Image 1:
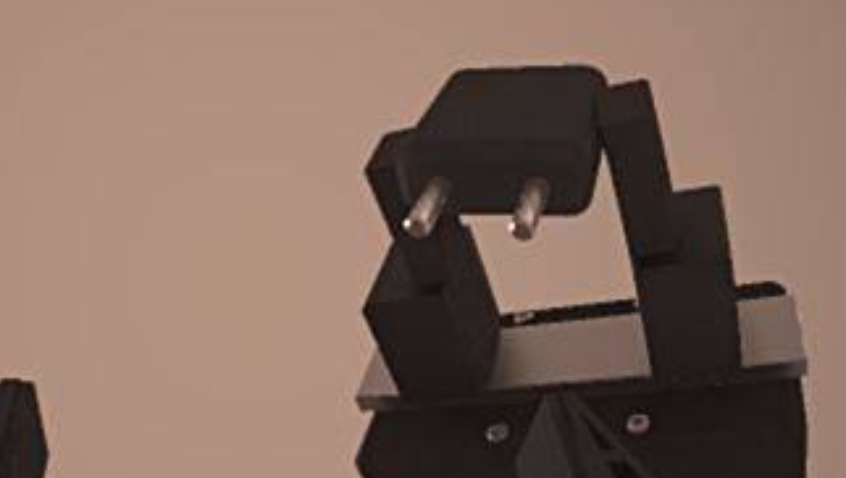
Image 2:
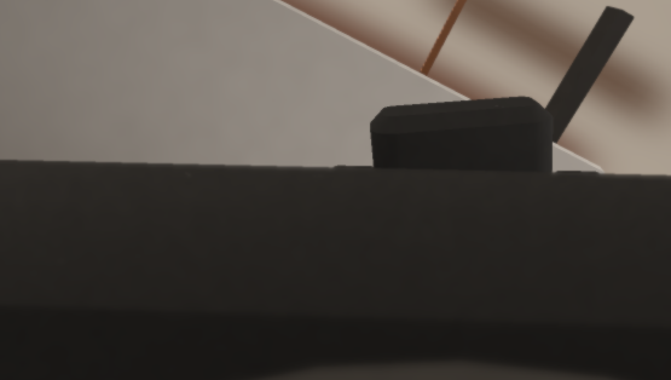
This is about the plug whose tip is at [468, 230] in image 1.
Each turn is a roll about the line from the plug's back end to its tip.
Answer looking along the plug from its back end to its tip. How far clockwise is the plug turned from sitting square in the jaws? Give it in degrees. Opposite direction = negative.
-10
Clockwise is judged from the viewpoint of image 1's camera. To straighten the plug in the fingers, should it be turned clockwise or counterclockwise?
counterclockwise
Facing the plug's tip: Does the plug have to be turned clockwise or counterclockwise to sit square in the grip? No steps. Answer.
counterclockwise
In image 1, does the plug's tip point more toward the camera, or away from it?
toward
